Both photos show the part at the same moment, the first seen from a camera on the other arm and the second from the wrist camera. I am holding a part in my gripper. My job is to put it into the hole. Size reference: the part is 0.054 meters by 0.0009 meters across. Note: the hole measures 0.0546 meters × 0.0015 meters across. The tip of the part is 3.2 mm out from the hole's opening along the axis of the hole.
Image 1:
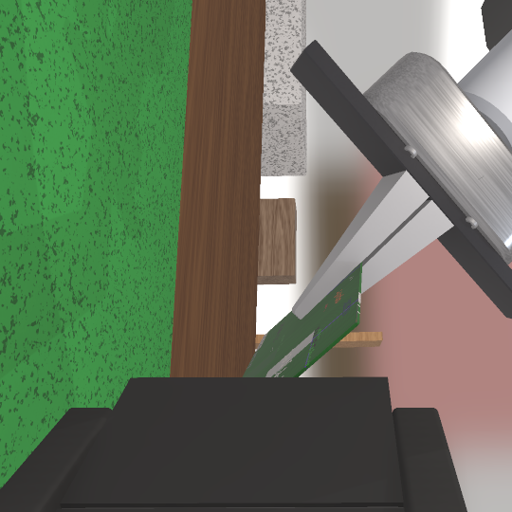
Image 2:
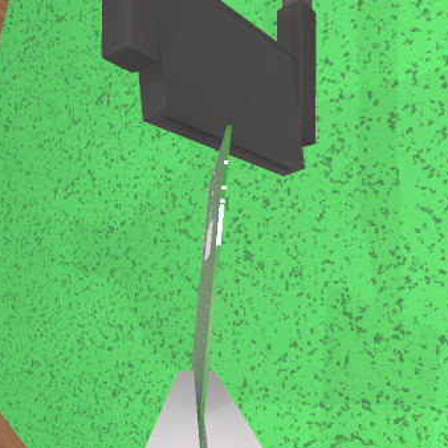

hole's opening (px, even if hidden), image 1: (260, 390)
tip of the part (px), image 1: (277, 393)
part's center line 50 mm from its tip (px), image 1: (301, 324)
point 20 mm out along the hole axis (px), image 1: (270, 342)
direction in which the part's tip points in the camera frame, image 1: [-0.05, 0.19, -0.98]
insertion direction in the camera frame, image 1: [0.00, 0.39, -0.92]
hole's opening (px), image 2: (235, 148)
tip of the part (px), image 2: (217, 161)
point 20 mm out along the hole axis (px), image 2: (244, 222)
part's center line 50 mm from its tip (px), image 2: (199, 352)
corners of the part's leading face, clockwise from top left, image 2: (226, 127), (230, 127), (211, 184), (208, 184)
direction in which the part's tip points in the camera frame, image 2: [0.09, -1.00, 0.00]
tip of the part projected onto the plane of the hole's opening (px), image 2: (216, 149)
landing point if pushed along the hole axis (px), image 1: (276, 401)

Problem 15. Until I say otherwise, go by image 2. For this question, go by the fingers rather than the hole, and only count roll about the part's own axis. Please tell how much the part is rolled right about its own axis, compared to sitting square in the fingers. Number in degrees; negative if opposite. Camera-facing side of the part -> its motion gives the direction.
1

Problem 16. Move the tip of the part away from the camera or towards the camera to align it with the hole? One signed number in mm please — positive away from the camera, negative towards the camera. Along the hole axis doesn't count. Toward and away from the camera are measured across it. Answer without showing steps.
1

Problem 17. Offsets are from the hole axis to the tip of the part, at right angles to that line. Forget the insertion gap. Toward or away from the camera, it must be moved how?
Away from the camera

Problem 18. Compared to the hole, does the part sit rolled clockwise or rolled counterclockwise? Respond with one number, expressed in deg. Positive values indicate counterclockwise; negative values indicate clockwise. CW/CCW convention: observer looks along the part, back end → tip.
-43

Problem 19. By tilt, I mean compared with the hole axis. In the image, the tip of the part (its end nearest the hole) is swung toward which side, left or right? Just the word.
right

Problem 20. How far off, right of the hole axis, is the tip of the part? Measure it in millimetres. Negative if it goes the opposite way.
-5

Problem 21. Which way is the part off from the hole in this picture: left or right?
left
